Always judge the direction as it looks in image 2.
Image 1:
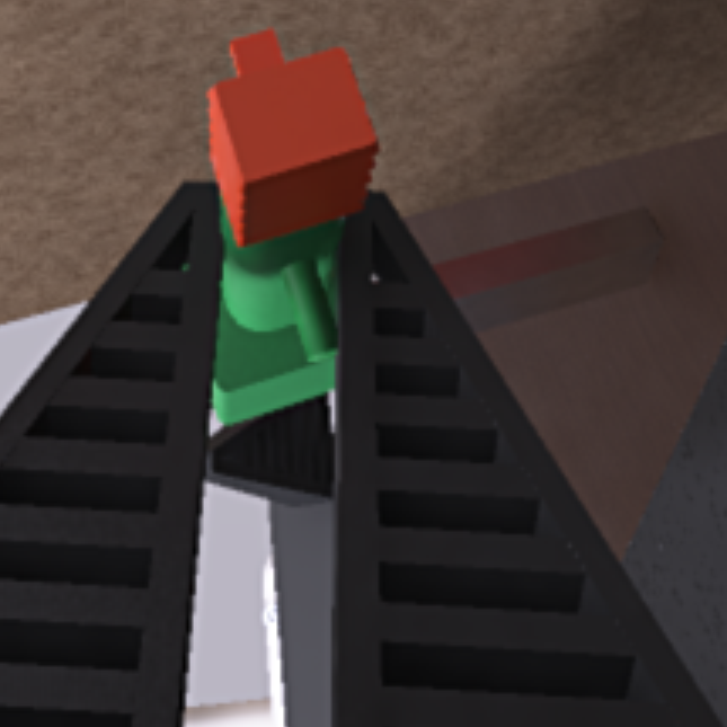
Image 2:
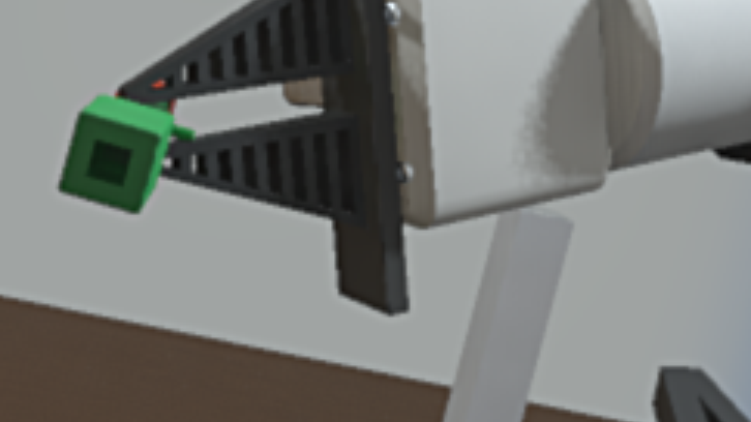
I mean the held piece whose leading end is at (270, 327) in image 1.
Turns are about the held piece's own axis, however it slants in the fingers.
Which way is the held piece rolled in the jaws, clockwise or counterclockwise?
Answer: Clockwise
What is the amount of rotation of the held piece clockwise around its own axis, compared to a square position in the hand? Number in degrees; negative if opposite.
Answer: 20.7
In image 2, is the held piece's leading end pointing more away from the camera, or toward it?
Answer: Toward
